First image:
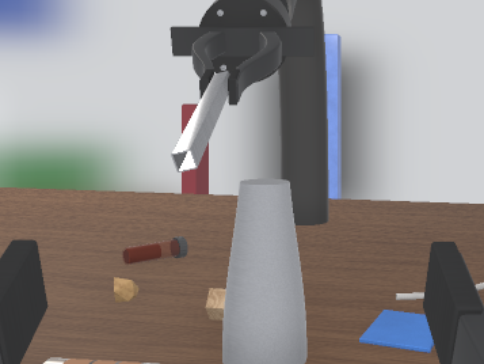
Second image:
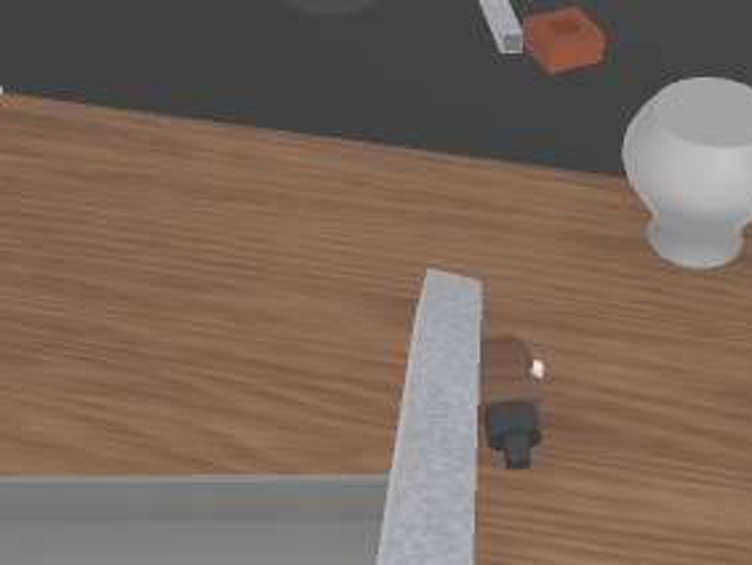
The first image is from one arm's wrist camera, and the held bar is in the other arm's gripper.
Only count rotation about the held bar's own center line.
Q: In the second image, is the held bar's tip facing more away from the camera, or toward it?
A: away
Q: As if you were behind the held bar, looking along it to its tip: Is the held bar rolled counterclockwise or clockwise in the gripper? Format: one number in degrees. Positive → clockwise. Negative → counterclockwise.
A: 14
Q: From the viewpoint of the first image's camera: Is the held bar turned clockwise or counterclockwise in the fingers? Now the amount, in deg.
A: 14° counterclockwise
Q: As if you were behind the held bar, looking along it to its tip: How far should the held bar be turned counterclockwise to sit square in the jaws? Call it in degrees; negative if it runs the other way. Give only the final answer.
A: 14
